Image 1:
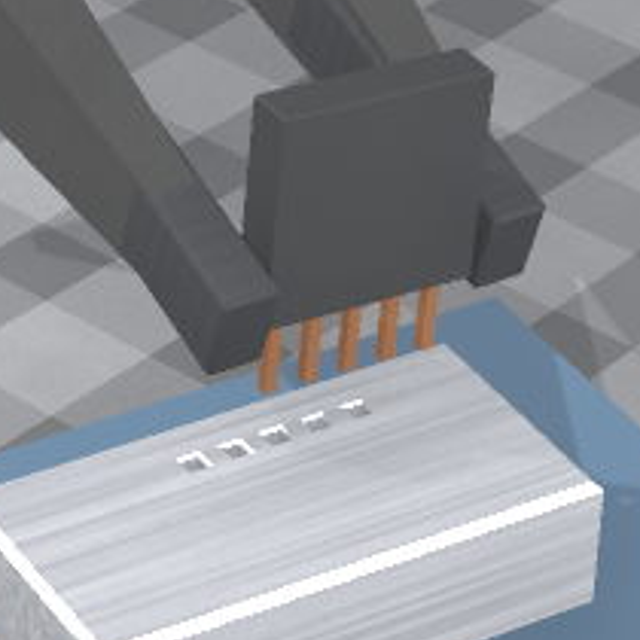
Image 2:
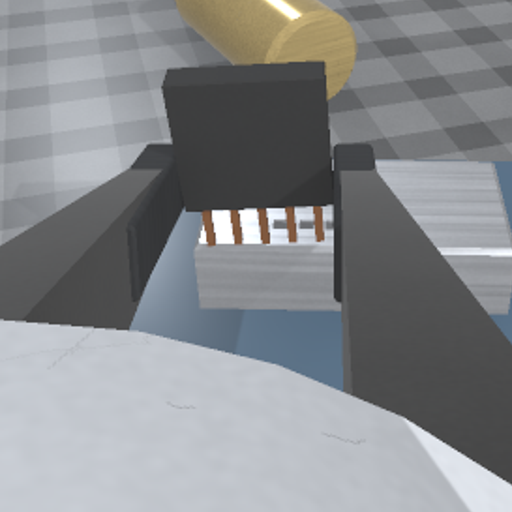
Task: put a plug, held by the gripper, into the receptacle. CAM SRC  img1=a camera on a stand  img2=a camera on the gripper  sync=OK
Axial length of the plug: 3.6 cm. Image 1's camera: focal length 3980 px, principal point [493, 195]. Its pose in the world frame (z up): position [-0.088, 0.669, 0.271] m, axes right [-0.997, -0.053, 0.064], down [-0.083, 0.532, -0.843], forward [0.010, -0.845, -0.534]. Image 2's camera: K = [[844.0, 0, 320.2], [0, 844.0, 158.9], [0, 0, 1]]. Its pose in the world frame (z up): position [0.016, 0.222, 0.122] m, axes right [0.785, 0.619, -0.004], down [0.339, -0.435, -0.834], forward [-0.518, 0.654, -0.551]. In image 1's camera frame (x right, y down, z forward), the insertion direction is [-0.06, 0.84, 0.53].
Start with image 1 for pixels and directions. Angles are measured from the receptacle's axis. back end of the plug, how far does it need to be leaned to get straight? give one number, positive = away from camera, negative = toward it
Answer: -2°

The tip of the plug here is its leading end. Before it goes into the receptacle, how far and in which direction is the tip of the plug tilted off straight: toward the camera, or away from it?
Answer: 2° toward the camera

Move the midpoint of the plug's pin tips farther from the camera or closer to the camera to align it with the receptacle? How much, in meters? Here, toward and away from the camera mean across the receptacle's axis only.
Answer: 0.0121 m closer

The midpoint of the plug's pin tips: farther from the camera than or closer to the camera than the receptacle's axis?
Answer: farther

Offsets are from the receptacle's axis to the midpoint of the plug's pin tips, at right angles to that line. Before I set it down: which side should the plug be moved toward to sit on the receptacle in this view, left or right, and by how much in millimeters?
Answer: Left, 7.0 millimeters

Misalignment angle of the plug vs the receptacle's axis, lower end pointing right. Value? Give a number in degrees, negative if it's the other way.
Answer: -3

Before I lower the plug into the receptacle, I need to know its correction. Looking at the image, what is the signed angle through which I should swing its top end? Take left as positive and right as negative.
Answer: 3°

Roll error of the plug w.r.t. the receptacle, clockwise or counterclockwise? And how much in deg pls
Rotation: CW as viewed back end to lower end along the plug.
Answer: 1° counterclockwise
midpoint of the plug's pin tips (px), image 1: [345, 367]
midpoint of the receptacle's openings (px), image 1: [277, 435]
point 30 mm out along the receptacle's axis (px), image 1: [287, 198]
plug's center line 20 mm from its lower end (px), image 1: [362, 210]
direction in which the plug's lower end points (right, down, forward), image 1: [-0.11, 0.86, 0.50]
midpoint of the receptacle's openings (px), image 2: [332, 224]
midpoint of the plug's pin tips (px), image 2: [266, 241]
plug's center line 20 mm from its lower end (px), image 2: [254, 152]
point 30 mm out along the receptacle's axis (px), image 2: [333, 88]
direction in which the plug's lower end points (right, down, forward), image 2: [0.06, 0.83, 0.56]
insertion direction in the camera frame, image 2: [0.00, 0.83, 0.55]
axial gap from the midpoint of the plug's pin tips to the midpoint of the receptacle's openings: 0.0008 m
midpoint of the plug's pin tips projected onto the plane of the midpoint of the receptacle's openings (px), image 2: [266, 244]
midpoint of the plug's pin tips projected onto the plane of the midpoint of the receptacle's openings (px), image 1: [345, 373]

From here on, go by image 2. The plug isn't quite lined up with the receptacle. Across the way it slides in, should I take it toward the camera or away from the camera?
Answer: away

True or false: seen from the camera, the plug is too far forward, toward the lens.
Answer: True
